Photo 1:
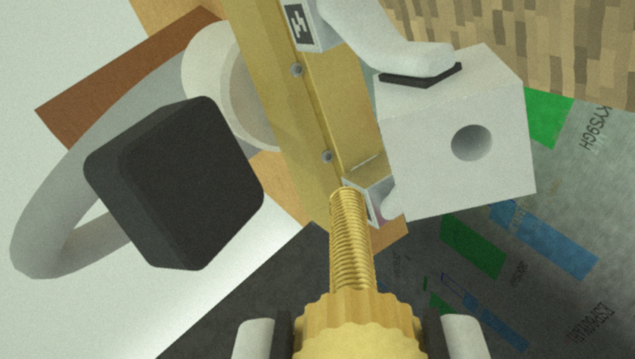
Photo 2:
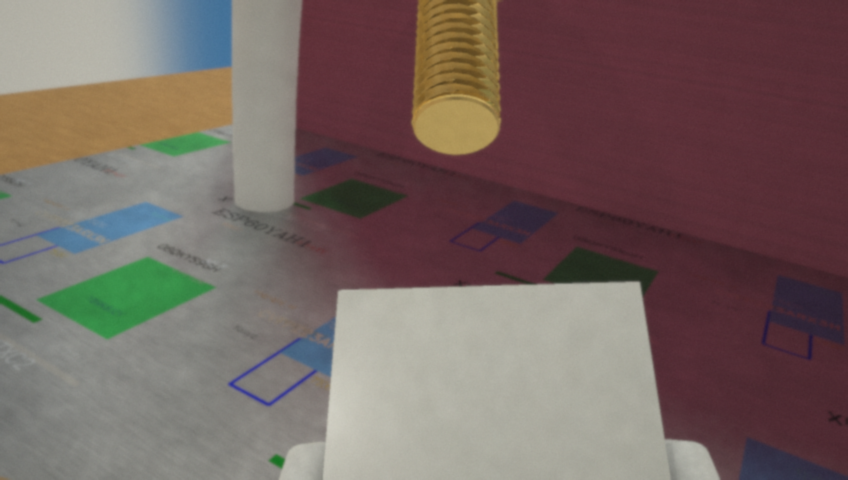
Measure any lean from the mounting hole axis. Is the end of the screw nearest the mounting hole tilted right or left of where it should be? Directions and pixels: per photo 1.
left
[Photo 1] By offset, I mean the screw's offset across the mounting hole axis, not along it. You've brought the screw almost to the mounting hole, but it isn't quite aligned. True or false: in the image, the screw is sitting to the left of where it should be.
True
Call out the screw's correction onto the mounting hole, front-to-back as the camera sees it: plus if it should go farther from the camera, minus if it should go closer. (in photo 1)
-2.1 mm
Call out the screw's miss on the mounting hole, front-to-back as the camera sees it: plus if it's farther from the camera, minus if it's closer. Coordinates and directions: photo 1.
+2.1 mm
